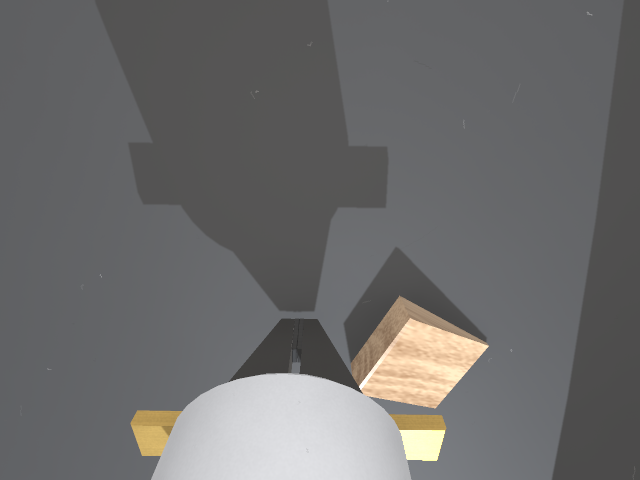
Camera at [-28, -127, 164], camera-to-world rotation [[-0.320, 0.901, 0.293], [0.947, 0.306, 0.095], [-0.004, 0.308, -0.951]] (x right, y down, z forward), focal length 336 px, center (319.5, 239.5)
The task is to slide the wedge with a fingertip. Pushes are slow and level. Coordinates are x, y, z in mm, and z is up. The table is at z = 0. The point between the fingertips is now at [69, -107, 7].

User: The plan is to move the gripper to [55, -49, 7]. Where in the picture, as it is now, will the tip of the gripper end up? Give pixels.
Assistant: [409, 332]

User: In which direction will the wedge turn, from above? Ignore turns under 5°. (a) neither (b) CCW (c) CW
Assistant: c
